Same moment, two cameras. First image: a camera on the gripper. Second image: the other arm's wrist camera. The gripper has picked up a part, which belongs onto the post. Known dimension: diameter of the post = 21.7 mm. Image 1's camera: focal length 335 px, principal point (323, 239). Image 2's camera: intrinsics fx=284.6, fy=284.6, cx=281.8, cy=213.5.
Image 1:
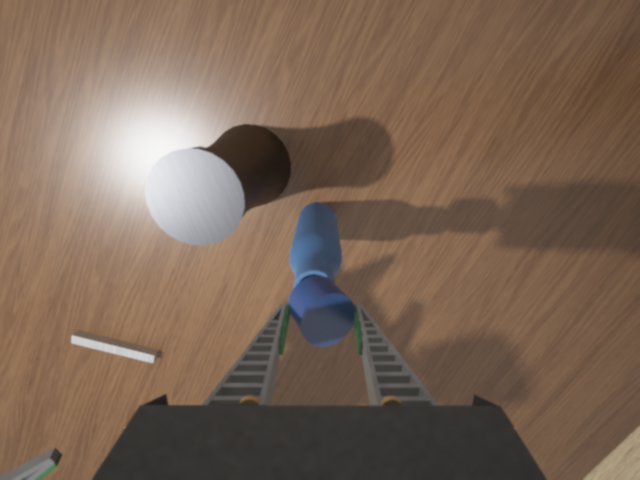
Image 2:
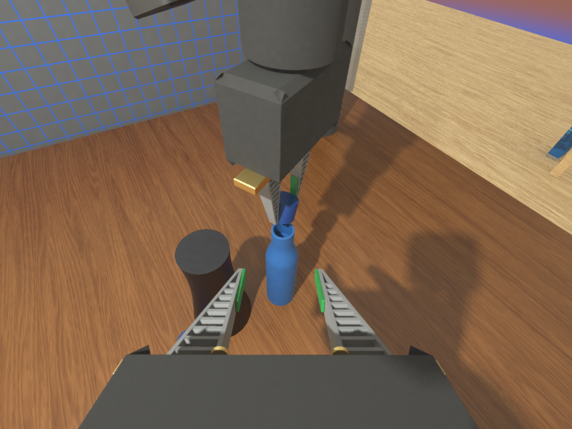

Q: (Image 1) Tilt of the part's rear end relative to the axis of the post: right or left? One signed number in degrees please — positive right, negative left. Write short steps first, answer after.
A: Leading end at (313, 300)
10 mm back along its center line: (321, 310)
If it were straight, that would be at (312, 311)
The difference has a component of 8.5 px right
At about 2.3 px/mm, that's 8.5 / 2.3 = 3.7 mm
Its rear end leans asin(3.7 / 10) = 22° that way, so its leading end points left
Final answer: 22
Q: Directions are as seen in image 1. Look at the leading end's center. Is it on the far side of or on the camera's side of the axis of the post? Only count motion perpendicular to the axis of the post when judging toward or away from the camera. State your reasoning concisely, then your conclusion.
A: Image 1: leading end at (313, 300), post at (314, 289)
Image 2: leading end at (280, 216), post at (283, 229)
Let g be the gap along the axis, d the offset away from image 1's camera, and s the offset to the right in image 1
s ≈ -0.1 mm
In image 1 it looks 4.7 mm out along the axis: 0.46 g + 0.89 d = 4.7
In image 2 it looks 11.5 mm out along the axis: 0.61 g - 0.43 d + 0.67 s = 11.5
Solving: g = 16.6 mm, d = -3.3 mm
Final answer: camera's side
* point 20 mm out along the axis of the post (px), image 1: (313, 310)
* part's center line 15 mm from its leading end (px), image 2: (283, 201)
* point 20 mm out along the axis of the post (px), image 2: (283, 215)
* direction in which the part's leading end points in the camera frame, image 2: [-0.22, 0.84, 0.49]
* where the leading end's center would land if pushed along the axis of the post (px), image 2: (279, 227)
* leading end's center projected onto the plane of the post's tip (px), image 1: (314, 283)
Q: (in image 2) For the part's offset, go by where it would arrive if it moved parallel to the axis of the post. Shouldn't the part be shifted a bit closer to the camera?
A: Yes
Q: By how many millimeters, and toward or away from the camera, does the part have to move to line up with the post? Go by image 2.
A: 1.7 mm toward the camera.
